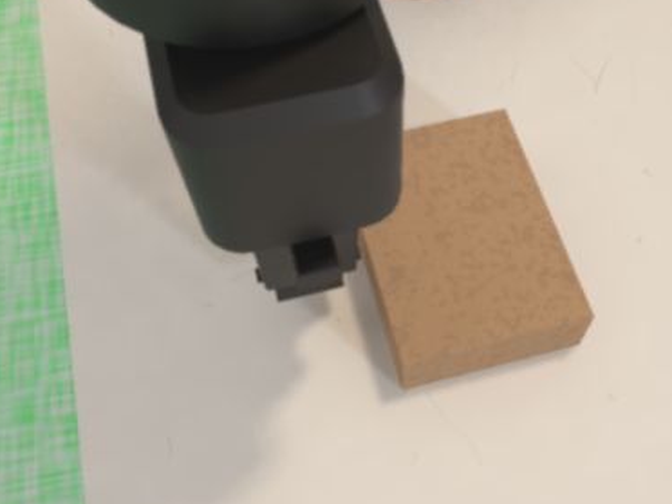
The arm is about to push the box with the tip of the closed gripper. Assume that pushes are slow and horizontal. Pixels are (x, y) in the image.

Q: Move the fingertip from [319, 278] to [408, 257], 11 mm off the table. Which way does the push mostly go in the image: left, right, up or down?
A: right

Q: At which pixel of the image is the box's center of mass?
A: [456, 243]

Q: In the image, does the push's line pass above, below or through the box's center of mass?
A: Through it

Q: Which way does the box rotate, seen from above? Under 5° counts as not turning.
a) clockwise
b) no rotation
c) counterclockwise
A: b
